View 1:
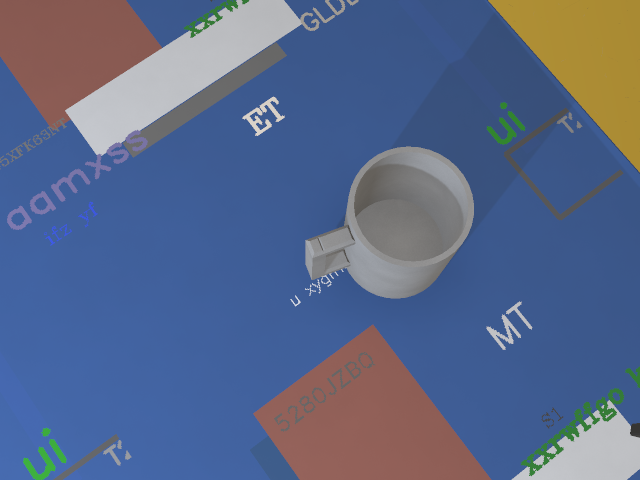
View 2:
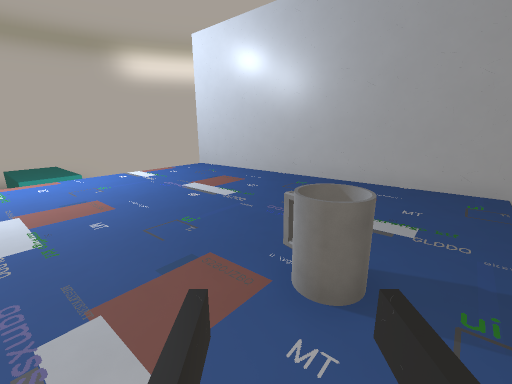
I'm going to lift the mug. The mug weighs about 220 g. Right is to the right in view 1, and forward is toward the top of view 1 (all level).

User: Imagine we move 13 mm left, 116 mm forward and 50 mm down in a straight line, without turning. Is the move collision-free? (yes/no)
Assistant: yes
